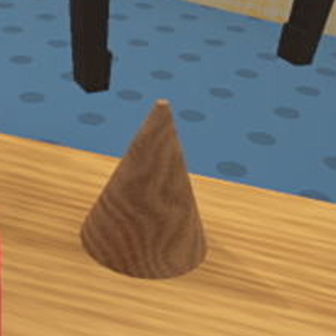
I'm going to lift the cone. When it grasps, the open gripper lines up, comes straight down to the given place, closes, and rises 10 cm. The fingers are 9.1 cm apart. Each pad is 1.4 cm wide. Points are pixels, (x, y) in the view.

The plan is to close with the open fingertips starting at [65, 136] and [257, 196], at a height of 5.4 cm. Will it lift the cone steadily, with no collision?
No
